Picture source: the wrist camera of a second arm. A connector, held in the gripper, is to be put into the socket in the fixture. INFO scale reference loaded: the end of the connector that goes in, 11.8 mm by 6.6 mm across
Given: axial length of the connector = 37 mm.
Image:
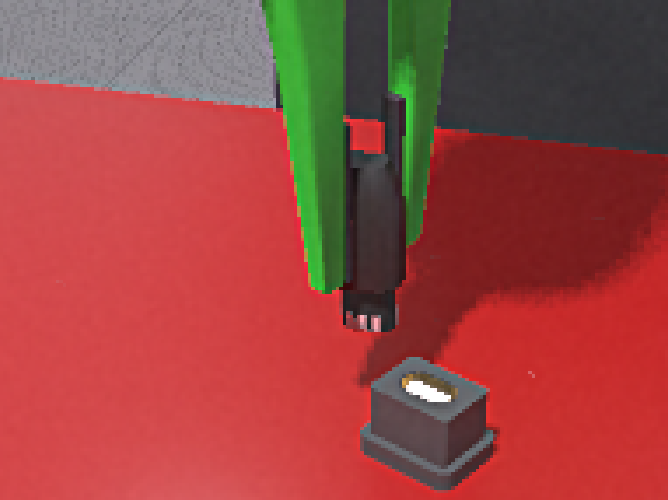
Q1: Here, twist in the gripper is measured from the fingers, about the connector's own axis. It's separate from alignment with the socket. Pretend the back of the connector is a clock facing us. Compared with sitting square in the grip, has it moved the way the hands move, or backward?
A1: It has moved backward, 23°.
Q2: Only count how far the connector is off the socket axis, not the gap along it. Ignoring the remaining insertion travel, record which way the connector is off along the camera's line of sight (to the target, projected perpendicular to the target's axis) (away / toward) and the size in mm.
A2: Away, 18.5 mm
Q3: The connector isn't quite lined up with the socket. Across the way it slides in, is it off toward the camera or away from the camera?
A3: away
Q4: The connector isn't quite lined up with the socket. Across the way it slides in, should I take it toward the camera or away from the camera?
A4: toward
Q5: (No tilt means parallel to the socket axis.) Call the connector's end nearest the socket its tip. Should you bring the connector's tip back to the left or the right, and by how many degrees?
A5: The left, 2°
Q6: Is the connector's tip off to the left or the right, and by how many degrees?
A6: The right, 2°
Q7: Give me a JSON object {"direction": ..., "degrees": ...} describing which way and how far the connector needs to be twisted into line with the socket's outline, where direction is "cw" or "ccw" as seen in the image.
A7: {"direction": "cw", "degrees": 23}
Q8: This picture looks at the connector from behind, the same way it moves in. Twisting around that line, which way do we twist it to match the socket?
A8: Clockwise.
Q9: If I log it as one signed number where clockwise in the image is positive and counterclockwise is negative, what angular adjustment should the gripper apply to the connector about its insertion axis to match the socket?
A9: 23°
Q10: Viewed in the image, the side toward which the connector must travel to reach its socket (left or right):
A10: Right
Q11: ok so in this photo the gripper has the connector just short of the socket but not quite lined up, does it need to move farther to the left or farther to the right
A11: farther to the right
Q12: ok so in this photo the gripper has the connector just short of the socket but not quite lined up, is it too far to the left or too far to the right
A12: too far to the left
